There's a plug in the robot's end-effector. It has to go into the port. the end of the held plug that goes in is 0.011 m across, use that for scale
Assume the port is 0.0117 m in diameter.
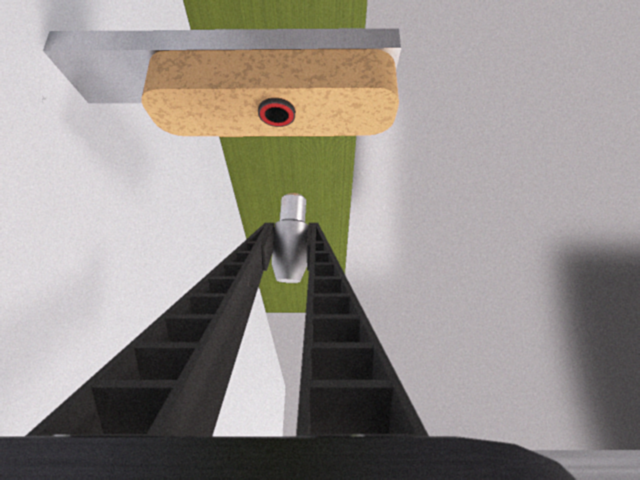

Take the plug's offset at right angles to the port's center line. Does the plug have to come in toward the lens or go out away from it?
in
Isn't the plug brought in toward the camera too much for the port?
No
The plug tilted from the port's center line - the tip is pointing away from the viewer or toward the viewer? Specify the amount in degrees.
6° toward
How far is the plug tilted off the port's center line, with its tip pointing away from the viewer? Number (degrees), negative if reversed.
-6
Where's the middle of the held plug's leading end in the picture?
(294, 196)
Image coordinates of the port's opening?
(276, 115)
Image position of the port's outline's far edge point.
(276, 123)
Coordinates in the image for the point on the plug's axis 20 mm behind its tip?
(291, 238)
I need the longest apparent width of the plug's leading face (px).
17
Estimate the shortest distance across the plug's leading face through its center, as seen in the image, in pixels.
6
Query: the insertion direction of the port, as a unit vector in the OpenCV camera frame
[0.00, -0.94, 0.35]
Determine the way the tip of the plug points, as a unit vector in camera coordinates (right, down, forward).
[0.05, -0.97, 0.25]
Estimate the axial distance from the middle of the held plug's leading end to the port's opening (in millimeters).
38.9
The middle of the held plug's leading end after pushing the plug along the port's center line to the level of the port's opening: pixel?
(296, 125)
